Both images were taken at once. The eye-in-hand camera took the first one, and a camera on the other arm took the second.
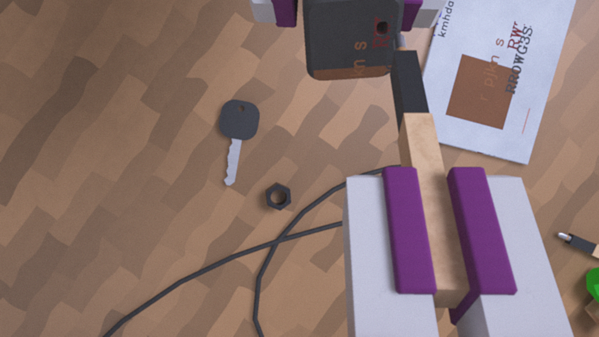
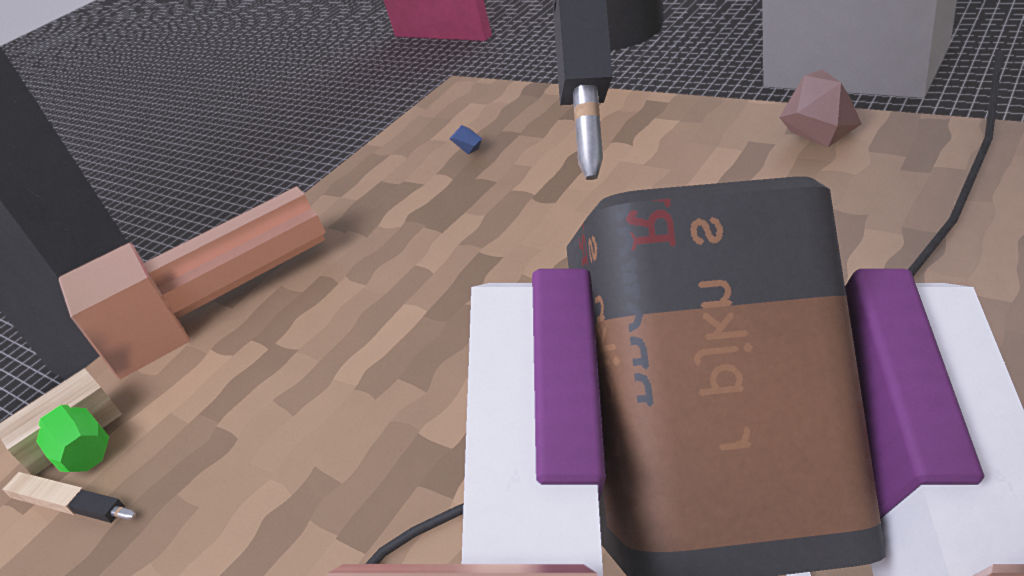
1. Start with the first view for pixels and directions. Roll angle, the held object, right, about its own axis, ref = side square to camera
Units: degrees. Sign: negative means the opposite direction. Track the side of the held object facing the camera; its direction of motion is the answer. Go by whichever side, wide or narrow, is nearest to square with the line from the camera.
17

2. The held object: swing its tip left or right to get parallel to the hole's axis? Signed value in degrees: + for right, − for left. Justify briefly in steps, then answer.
Tip at [398, 36]
50 mm back along its center line: [425, 191]
If it were straight, that would be at [435, 189]
The difference has a component of 10.6 px left
At about 5.06 px/mm, that's 10.6 / 5.06 = 2.1 mm
Its back end leans asin(2.1 / 50) = 2° that way, so its tip points right
Answer: -2
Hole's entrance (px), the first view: [382, 28]
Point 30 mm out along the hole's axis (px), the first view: [399, 106]
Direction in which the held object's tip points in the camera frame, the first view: [0.01, -0.81, 0.59]
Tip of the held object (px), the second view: [591, 177]
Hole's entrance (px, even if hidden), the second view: [626, 209]
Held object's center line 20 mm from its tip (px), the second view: [579, 18]
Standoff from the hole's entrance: 4.1 mm
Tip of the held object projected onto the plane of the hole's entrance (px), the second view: [595, 211]
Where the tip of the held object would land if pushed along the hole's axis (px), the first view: [395, 26]
